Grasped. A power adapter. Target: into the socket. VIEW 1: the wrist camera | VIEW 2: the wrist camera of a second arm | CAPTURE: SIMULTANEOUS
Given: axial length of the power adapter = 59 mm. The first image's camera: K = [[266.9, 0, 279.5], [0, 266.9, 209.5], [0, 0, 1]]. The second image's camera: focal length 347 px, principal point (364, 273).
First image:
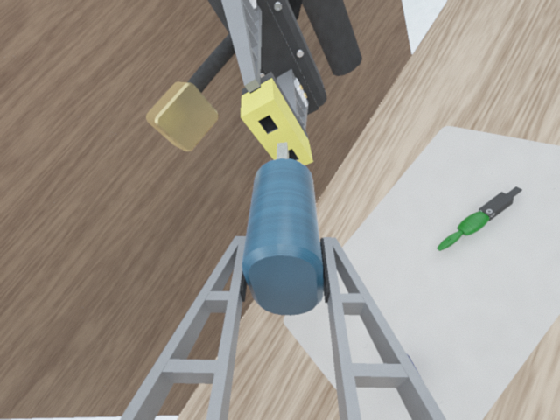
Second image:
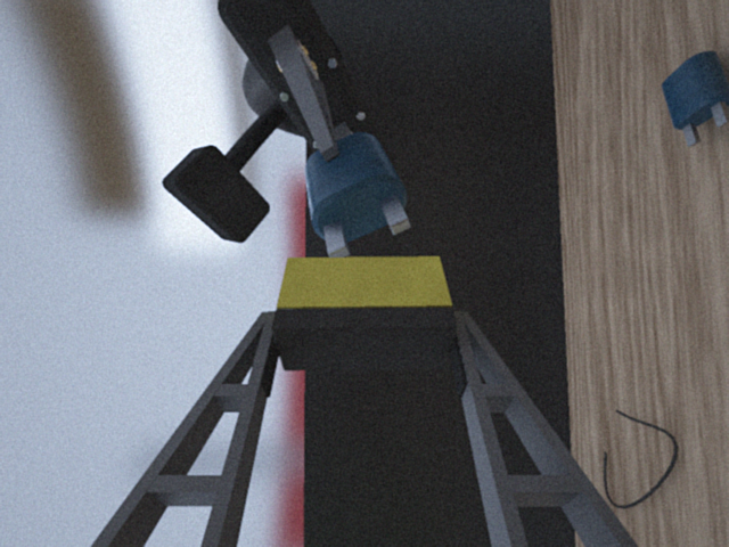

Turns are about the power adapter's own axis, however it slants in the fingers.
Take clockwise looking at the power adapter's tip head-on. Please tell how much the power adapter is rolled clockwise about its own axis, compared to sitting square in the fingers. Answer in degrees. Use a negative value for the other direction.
7
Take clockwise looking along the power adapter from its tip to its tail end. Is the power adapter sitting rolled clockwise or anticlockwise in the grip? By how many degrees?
7° clockwise
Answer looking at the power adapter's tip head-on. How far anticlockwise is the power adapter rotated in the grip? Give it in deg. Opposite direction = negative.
-7
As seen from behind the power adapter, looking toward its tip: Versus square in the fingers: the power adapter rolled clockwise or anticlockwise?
anticlockwise
